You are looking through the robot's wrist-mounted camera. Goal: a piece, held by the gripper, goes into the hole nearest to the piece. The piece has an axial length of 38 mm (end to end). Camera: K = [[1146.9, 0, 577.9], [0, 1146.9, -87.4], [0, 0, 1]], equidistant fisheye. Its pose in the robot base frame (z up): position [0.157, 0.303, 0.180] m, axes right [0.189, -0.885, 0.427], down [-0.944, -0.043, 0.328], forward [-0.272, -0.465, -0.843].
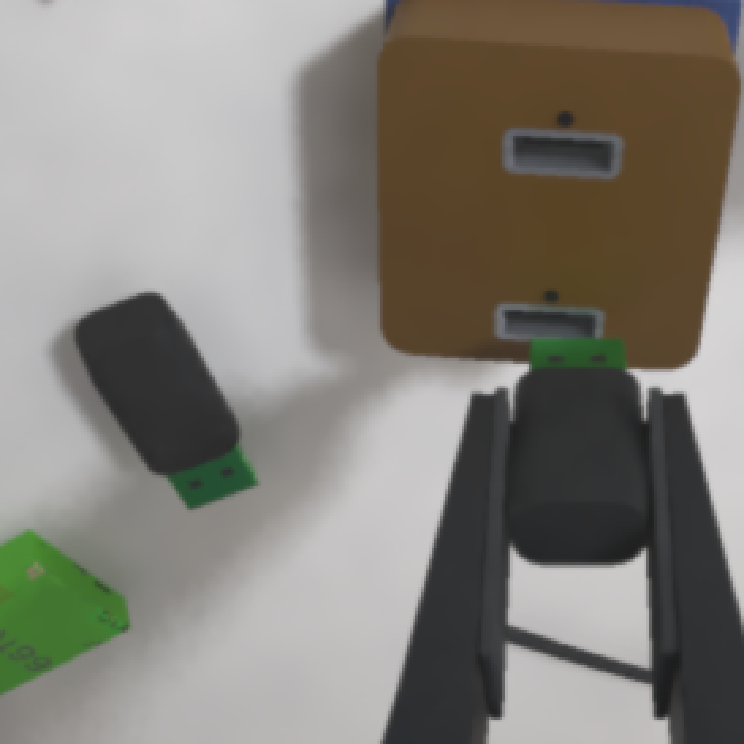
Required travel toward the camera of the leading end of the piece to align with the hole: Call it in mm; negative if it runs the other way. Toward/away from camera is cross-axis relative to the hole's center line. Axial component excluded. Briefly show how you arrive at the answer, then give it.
Leading end at (577, 350), hole at (549, 324)
Gap along the axis ≈ 4.1 mm
Pushed straight in, it lands at (577, 330)
Its miss has a component of 5.9 px away from the camera
Scale that way ≈ 5.58 px/mm
Offset = 5.9 / 5.58 = 1.1 mm
So: +1.1
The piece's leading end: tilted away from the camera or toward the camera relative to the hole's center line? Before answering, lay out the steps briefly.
If it were straight, the piece would be seen about 41° from end-on
It's seen about 31° from end-on
Its rear end leans 41 - 31 = 10° toward the camera, so its leading end points away from the camera
So: Away
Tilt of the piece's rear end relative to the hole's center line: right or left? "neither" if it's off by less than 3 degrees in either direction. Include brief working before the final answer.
Leading end at (577, 350)
30 mm back along its center line: (578, 487)
If it were straight, that would be at (577, 520)
The difference has a component of 0.7 px right
At about 9.11 px/mm, that's 0.7 / 9.11 = 0.1 mm
Its rear end leans asin(0.1 / 30) = 0° that way
So: neither
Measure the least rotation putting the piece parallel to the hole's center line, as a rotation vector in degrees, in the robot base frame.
[2, -9, 4]
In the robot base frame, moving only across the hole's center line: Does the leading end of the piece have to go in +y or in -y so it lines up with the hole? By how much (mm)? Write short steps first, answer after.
Move right ≈ -3.8 mm, along [0.17, -0.89, 0.43]
Move away from the camera ≈ -1.1 mm, along [-0.98, -0.18, 0.02]
y: -3.8 × -0.89 + -1.1 × -0.18 = 3.6 mm
So: +y, 3.6 mm
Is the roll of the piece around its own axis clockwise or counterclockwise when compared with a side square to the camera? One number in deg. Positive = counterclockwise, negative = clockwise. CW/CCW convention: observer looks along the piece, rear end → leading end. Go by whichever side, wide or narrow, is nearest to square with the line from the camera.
0
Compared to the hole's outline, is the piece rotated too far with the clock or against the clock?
against
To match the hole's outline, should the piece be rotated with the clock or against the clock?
with
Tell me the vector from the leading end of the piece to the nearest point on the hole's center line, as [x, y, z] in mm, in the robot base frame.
[0.4, 3.5, -1.6]
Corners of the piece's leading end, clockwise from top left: (531, 337), (623, 336), (622, 362), (531, 363)
